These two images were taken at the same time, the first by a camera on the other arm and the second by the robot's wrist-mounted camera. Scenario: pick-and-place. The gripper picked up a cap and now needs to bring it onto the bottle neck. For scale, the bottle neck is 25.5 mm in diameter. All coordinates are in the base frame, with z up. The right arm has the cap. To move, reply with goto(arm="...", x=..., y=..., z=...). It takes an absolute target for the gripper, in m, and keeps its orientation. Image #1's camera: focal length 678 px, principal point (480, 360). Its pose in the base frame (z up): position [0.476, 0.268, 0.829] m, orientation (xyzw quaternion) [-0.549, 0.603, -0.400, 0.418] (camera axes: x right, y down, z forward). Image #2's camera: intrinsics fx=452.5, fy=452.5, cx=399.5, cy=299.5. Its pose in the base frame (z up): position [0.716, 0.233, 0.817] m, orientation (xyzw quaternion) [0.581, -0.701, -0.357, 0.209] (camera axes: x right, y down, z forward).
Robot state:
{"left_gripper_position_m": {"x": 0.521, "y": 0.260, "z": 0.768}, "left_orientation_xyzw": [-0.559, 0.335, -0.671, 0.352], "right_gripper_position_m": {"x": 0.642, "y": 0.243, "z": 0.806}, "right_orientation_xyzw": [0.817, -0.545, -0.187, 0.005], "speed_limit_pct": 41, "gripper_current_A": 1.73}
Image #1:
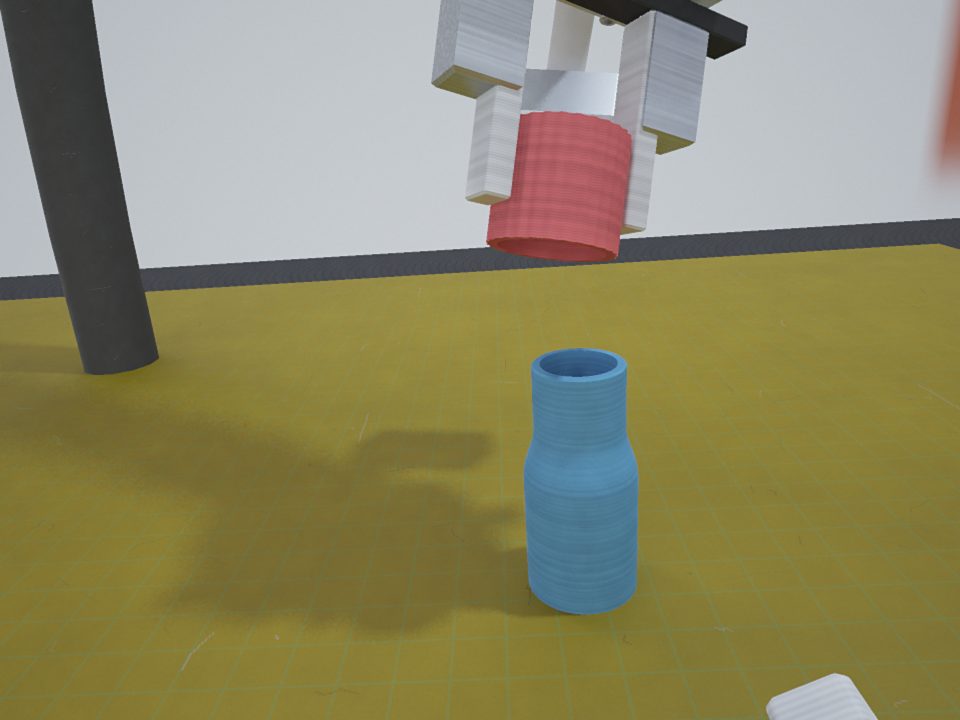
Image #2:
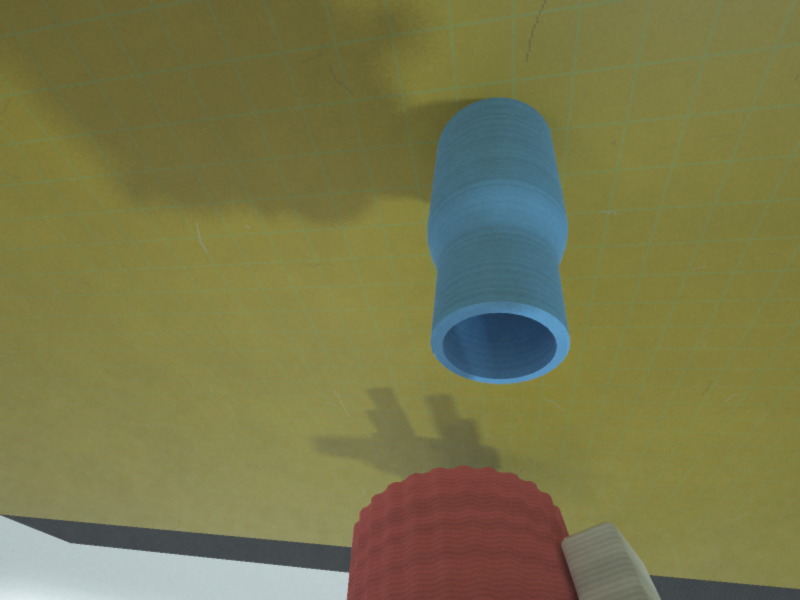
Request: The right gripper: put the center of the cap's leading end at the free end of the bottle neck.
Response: goto(arm="right", x=0.647, y=0.236, z=0.774)
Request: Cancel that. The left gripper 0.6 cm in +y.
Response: goto(arm="left", x=0.521, y=0.266, z=0.768)
